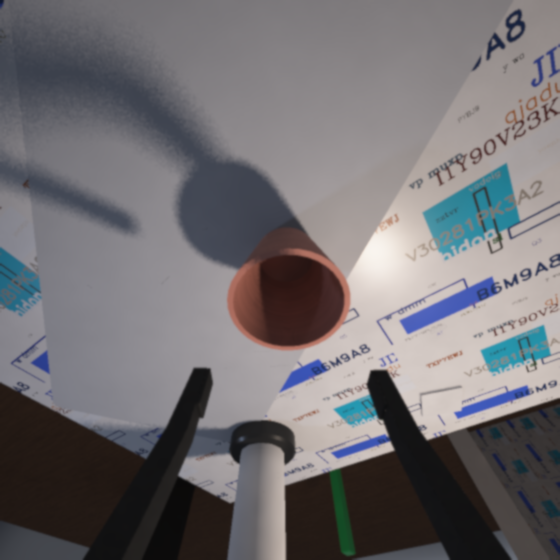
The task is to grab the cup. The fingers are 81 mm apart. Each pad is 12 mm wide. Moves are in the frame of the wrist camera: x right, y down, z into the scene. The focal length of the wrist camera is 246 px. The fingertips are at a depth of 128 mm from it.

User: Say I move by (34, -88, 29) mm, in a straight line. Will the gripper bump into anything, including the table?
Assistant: Yes

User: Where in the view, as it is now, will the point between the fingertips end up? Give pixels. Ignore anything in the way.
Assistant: (342, 220)

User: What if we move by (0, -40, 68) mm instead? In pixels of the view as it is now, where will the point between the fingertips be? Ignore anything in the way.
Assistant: (286, 292)

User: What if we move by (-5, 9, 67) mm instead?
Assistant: (280, 354)

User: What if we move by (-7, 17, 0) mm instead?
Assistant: (275, 408)

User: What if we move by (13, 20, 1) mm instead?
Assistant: (314, 412)

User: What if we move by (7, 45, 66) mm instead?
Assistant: (295, 400)

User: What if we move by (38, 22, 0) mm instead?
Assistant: (363, 417)

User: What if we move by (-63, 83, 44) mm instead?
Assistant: (196, 470)

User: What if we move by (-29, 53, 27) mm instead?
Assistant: (241, 444)
